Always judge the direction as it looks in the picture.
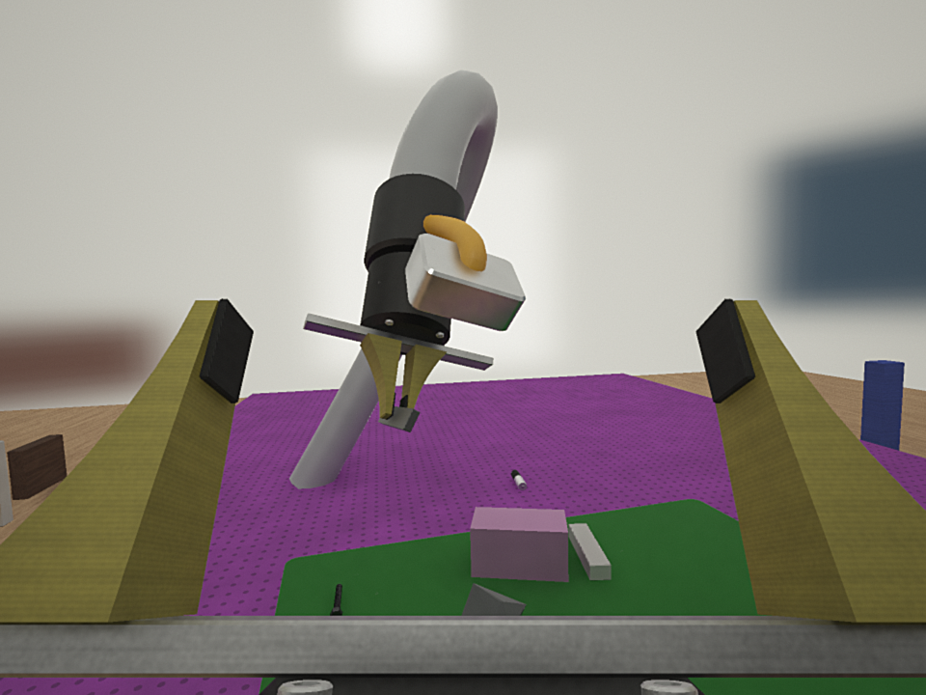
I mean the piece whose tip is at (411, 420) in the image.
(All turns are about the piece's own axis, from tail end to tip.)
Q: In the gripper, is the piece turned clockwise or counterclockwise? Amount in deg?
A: 15.7° clockwise

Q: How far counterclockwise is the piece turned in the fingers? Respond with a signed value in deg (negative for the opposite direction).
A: -15.7
